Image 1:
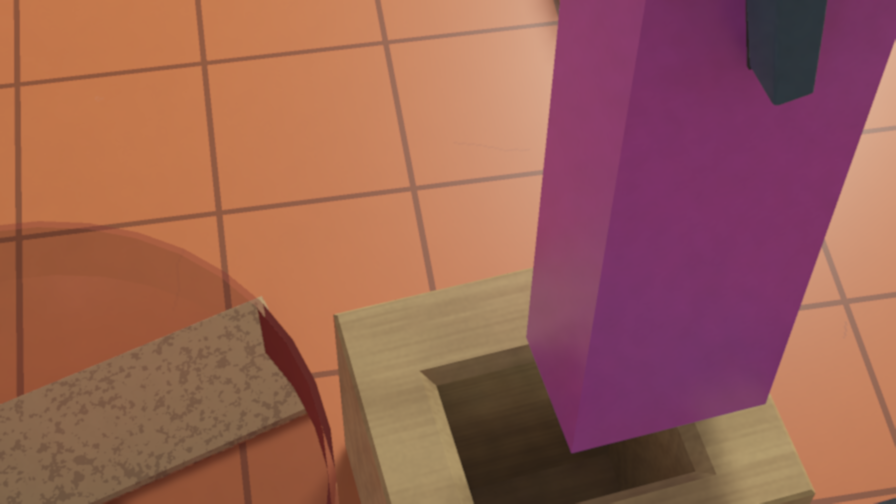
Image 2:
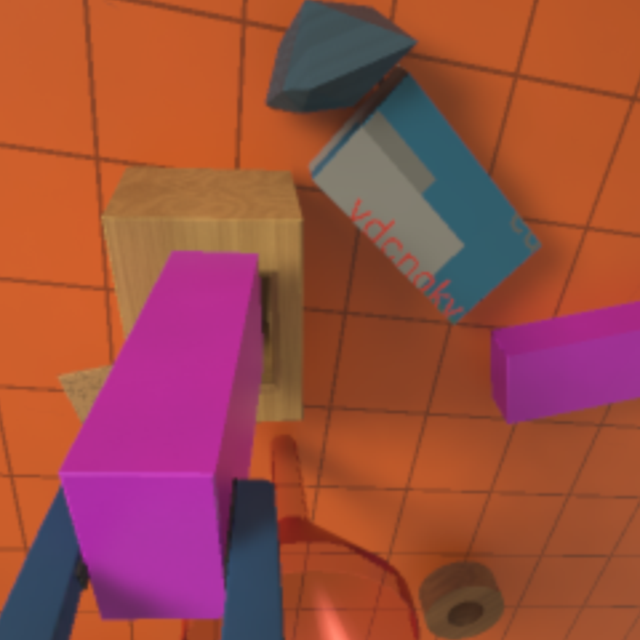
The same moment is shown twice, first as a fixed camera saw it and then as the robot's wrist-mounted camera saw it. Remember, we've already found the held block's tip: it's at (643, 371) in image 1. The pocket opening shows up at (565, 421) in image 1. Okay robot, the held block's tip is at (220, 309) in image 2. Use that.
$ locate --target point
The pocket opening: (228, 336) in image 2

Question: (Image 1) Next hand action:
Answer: Tilt the held block's tail end 5° to the near side, pivoting on its leading end. Move the held block 9 mm left and 7 mm to the near side. Then guide it straight in.

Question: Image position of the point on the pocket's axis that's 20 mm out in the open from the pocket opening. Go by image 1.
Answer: (578, 353)

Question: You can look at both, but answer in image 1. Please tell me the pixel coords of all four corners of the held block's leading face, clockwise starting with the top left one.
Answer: (525, 338), (710, 295), (765, 405), (571, 454)

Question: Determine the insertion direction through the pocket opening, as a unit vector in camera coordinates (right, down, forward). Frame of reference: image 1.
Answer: [-0.02, 0.54, 0.84]

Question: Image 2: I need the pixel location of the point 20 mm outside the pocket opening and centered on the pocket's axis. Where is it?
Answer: (227, 374)

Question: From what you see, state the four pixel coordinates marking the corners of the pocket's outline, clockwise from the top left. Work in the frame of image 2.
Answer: (176, 278), (270, 278), (274, 387), (190, 390)

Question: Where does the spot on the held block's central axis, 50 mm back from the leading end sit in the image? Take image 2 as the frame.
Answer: (190, 419)

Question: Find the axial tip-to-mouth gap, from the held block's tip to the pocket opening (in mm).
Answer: 8 mm

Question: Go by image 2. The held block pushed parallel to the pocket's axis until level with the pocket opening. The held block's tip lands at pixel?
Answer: (221, 296)

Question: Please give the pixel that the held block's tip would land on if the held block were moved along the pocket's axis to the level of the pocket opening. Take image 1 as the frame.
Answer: (636, 396)

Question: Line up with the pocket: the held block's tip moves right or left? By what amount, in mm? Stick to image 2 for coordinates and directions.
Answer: right, 2 mm
